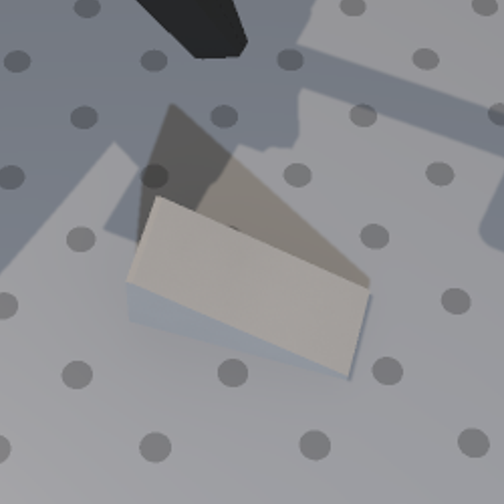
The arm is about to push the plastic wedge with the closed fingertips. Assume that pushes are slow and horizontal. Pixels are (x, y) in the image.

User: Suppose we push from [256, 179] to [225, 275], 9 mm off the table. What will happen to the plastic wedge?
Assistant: It slides along with almost no turn.
